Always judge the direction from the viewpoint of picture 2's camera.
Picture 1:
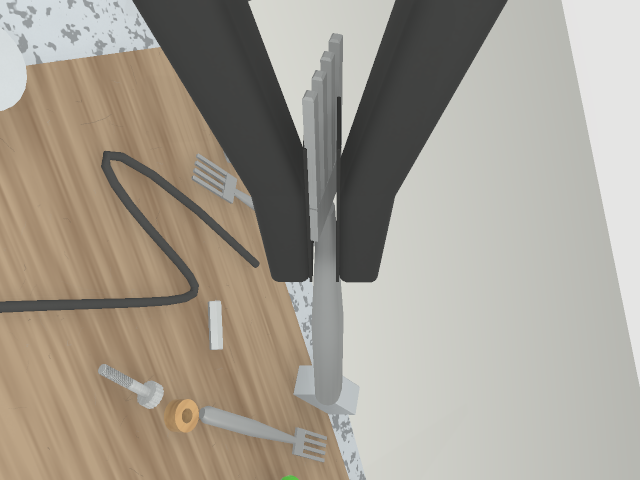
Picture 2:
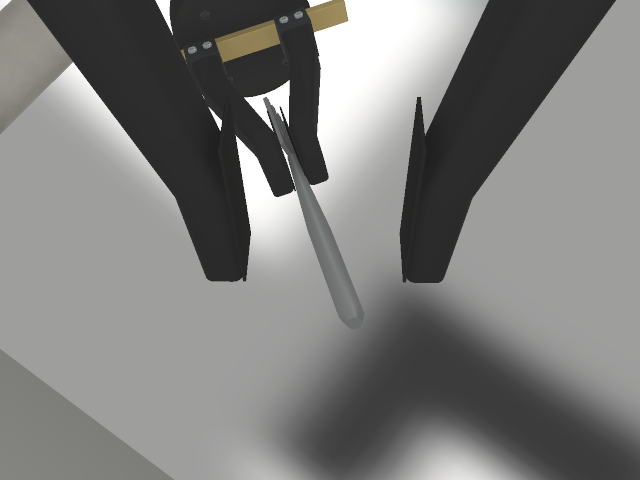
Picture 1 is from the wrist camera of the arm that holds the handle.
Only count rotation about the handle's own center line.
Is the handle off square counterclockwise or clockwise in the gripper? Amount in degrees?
15.1° counterclockwise
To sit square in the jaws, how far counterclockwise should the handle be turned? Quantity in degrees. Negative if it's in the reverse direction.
-15.1
